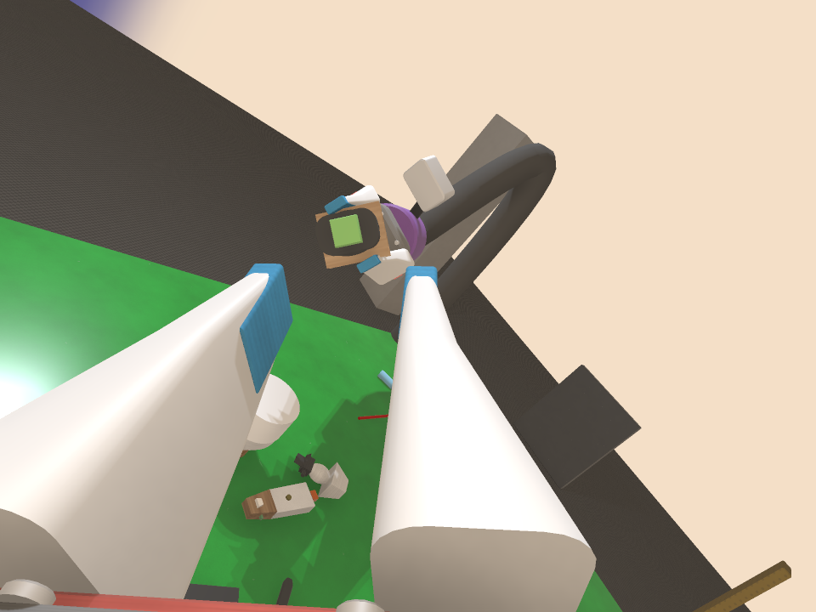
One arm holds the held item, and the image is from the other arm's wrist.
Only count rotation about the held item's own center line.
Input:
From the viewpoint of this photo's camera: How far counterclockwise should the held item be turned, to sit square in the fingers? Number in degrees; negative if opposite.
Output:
17
